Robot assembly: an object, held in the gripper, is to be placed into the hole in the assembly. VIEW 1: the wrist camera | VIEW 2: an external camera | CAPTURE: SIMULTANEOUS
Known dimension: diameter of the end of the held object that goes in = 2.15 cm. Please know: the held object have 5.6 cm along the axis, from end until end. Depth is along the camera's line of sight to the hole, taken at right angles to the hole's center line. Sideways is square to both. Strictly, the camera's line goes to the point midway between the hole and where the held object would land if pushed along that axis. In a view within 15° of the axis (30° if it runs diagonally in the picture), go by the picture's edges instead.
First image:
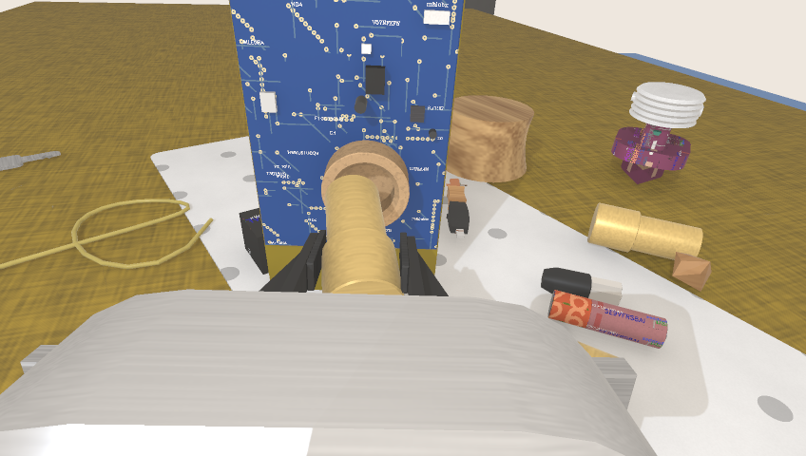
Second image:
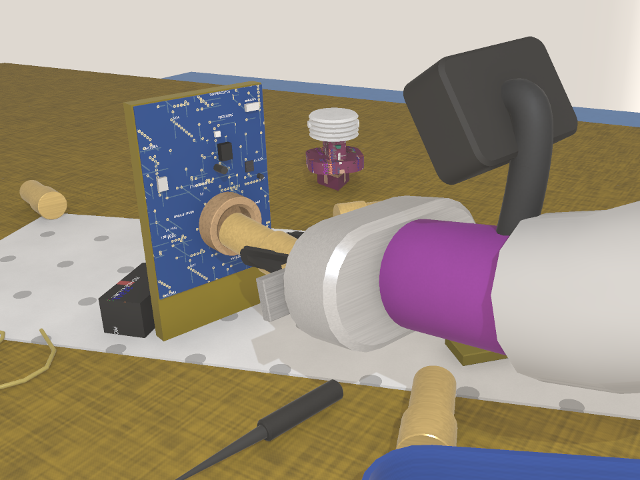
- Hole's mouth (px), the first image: (365, 193)
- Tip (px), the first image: (352, 196)
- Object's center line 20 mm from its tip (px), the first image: (355, 229)
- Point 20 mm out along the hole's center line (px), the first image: (362, 219)
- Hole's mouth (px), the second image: (237, 226)
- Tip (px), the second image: (233, 229)
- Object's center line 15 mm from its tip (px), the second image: (250, 239)
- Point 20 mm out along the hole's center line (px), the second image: (256, 235)
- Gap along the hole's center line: 0.38 cm
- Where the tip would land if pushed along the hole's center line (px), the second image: (229, 228)
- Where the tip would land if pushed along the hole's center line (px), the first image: (352, 192)
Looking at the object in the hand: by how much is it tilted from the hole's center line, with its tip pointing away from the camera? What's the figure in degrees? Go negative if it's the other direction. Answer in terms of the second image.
-12
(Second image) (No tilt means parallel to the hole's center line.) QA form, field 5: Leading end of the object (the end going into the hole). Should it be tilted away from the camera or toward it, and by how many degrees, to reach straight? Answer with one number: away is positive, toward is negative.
12°
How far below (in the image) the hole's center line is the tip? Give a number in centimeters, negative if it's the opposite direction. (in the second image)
+0.27
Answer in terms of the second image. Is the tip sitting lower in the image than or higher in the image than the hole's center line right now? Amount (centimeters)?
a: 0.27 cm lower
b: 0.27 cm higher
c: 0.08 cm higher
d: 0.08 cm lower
a
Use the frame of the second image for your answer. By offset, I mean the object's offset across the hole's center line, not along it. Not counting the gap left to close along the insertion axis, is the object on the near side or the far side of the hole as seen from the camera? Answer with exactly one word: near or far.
near
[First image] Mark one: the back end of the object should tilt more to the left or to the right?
left
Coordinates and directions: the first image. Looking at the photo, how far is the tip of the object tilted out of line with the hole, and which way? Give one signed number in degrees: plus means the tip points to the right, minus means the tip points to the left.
-9°
